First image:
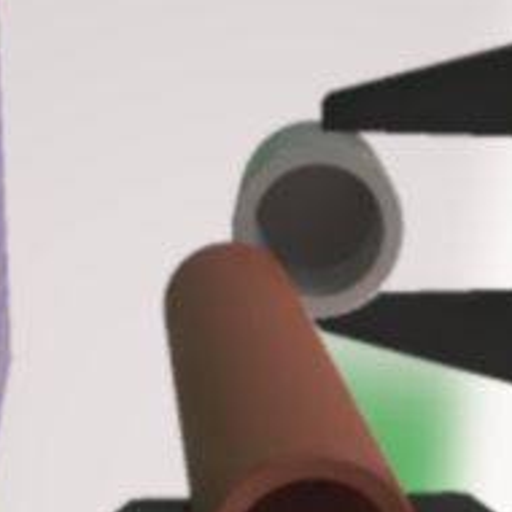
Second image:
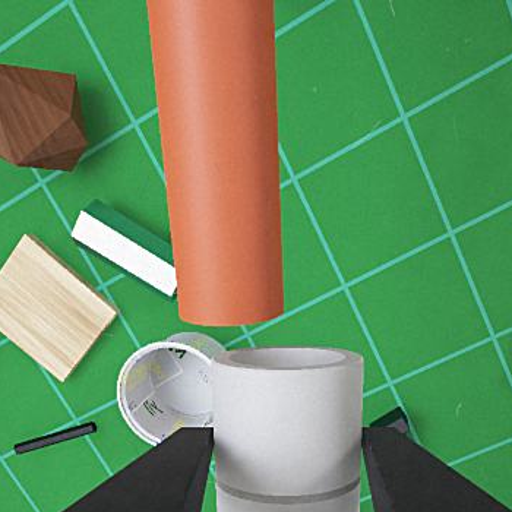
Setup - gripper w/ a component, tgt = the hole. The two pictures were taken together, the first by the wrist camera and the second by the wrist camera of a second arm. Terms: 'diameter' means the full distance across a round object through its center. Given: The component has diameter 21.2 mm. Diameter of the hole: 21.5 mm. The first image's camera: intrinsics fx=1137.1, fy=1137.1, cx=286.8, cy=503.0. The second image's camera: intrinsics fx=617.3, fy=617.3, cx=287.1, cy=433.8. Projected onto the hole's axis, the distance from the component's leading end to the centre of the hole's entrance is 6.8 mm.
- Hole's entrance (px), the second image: (287, 356)
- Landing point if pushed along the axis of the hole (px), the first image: (230, 296)

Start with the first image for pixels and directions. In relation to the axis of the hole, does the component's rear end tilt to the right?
Yes

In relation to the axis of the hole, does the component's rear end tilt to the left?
No
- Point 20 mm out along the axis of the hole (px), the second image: (286, 243)
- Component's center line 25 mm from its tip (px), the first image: (245, 356)
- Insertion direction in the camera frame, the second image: [0.01, 0.96, 0.28]
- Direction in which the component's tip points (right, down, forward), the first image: [-0.14, -0.43, 0.89]
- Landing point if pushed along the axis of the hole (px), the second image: (233, 345)
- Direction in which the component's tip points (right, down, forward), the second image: [0.03, 0.91, 0.41]

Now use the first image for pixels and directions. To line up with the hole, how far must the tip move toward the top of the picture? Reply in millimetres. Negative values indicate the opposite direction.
11

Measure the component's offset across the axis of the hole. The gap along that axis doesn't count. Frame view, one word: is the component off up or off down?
down
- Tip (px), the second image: (232, 312)

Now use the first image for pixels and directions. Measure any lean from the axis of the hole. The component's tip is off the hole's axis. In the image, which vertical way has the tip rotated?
Up

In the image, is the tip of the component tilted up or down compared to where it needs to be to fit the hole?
up
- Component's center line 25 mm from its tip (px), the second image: (223, 179)
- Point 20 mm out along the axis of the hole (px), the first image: (321, 258)
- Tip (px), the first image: (228, 307)
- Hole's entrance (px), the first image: (318, 232)
